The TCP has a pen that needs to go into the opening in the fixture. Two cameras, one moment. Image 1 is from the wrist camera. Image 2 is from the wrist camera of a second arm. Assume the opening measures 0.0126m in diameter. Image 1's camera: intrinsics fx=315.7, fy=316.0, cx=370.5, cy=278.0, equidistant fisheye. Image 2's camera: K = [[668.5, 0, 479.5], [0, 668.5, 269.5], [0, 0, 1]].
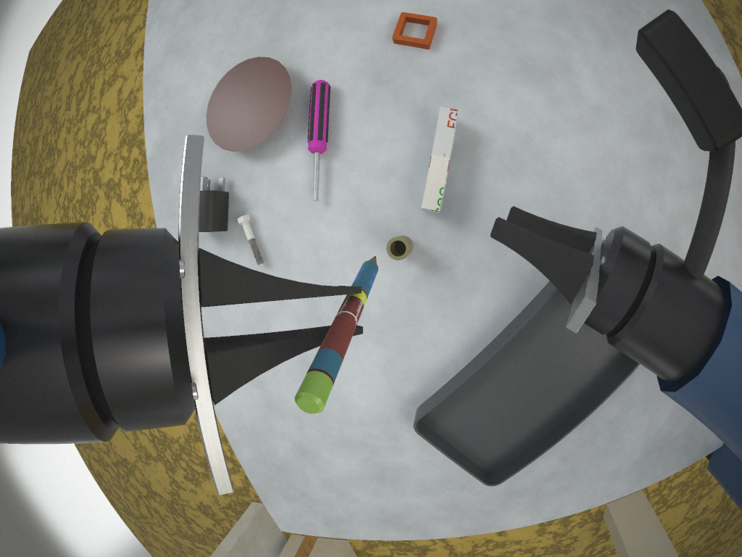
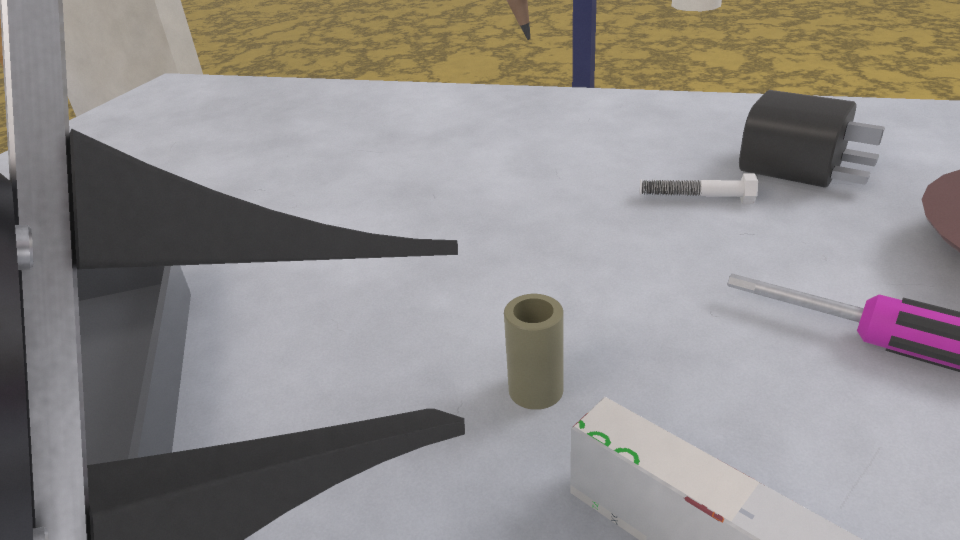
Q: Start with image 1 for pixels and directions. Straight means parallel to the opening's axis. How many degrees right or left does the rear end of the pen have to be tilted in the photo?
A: 2° left.
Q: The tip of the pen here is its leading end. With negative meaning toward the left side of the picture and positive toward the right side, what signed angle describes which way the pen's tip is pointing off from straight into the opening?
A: -2°
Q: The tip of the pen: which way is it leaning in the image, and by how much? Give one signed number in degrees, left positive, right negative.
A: 2°
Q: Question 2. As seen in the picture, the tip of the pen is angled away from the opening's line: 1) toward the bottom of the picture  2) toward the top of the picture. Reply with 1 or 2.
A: 2
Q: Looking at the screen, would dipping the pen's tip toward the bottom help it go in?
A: Yes
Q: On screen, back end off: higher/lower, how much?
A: Lower, 16°
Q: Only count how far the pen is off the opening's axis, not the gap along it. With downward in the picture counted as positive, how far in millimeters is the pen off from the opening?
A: -1.0 mm
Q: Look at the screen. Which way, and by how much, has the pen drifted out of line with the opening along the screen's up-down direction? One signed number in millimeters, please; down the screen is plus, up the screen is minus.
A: -1.0 mm
